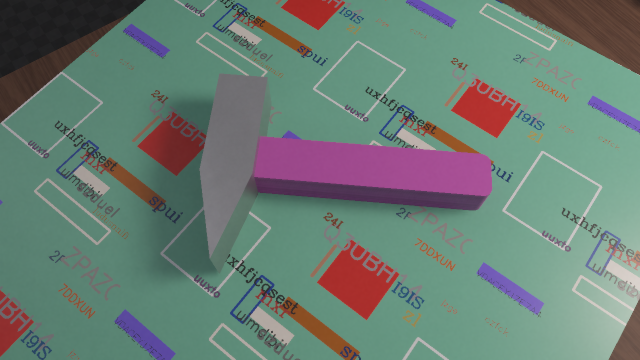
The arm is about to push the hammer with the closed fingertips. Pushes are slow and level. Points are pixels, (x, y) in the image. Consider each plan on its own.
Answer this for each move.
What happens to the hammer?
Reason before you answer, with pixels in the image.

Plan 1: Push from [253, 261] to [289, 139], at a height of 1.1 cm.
Center of mass: [244, 155]
Looking along the push, its line passes 2.4 cm right of the center of mass.
Pushing on the right turns it counterclockwise.
Answer: It slides, and turns counterclockwise by about 40° (seen from above).

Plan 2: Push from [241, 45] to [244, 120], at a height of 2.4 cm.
Center of mass: [244, 155]
Looking along the push, its line passes 0.2 cm left of the center of mass.
That leaves almost no lever to turn it.
Answer: It slides along with almost no turn.

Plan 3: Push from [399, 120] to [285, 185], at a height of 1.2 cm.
Center of mass: [244, 155]
Looking along the push, its line passes 3.1 cm left of the center of mass.
Pushing on the left turns it clockwise.
Answer: It slides, and turns clockwise by about 40° (seen from above).

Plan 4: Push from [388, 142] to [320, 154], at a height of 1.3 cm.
Center of mass: [244, 155]
Looking along the push, its line passes 0.7 cm left of the center of mass.
Pushing on the left turns it clockwise.
Answer: It slides, and turns clockwise by about 10° (seen from above).

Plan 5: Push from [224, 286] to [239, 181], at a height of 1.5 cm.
Center of mass: [244, 155]
Looking along the push, its line passes 0.1 cm left of the center of mass.
The fingertip meets that side 72° from head-on, so it slides along it, and the force ends up left of the center of mass.
That turns it clockwise.
Answer: It slides, and turns clockwise by about 20° (seen from above).

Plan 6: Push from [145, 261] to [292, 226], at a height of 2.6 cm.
Center of mass: [244, 155]
Looking along the push, its line passes 5.8 cm right of the center of mass.
Pushing on the right turns it counterclockwise.
Answer: It slides, and turns counterclockwise by about 40° (seen from above).

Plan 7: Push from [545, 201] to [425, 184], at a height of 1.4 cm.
Center of mass: [244, 155]
Looking along the push, its line passes 0.1 cm left of the center of mass.
That leaves almost no lever to turn it.
Answer: It slides along with almost no turn.

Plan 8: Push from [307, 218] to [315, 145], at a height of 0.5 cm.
Center of mass: [244, 155]
Looking along the push, its line passes 4.3 cm right of the center of mass.
Pushing on the right turns it counterclockwise.
Answer: It slides, and turns counterclockwise by about 40° (seen from above).
